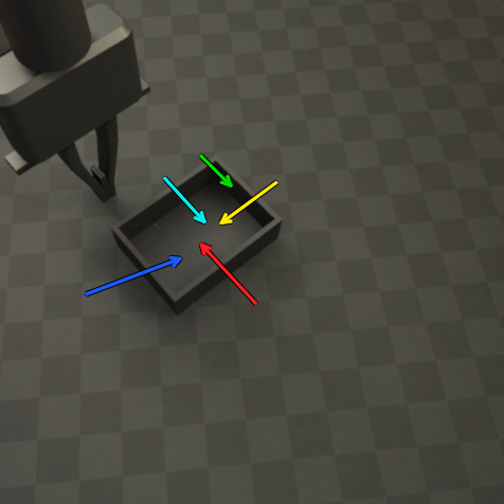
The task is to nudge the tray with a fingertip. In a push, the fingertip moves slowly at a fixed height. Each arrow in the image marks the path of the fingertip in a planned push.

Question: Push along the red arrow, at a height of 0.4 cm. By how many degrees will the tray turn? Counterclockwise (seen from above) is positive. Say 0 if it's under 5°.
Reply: 0
